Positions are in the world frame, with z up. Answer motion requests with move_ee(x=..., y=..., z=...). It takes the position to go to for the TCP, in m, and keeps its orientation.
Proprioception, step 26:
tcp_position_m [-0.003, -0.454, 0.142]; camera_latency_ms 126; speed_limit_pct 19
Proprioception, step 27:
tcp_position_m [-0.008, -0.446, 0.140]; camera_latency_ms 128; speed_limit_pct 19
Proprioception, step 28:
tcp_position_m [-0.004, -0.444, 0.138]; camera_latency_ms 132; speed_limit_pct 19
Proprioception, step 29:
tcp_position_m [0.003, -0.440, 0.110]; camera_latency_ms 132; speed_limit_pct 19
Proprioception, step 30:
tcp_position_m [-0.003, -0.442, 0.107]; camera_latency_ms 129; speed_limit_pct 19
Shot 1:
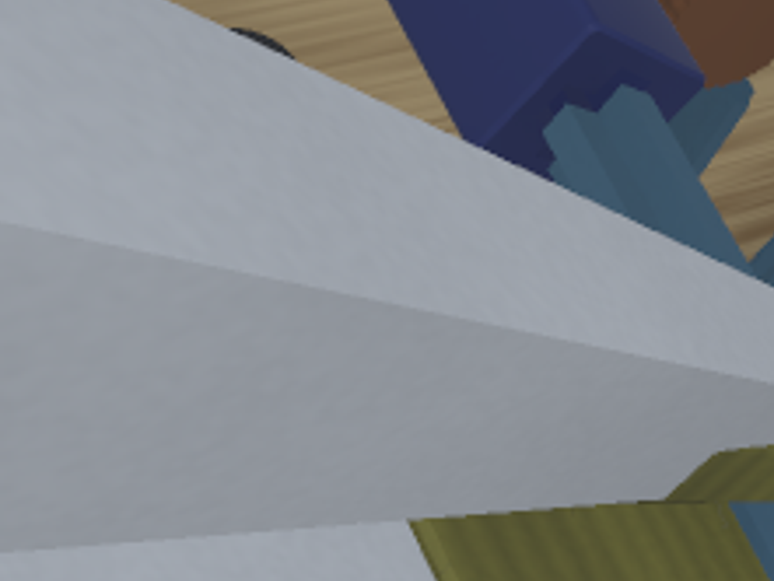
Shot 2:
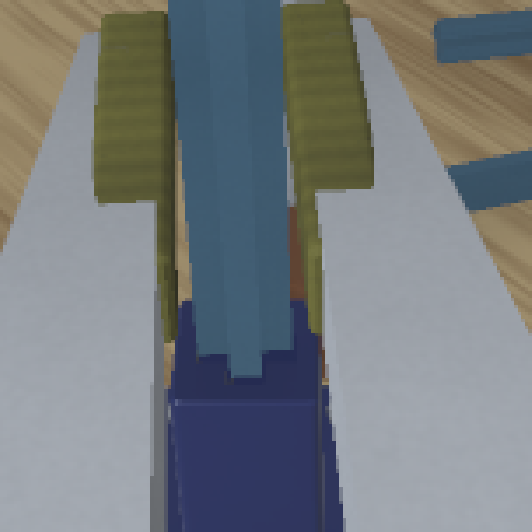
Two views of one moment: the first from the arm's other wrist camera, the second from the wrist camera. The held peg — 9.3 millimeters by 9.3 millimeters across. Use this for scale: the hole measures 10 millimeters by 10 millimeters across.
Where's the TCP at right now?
[-0.003, -0.442, 0.107]

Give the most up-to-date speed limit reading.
19%

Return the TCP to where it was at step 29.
move_ee(x=0.003, y=-0.440, z=0.110)

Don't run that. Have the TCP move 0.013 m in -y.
move_ee(x=-0.003, y=-0.455, z=0.107)
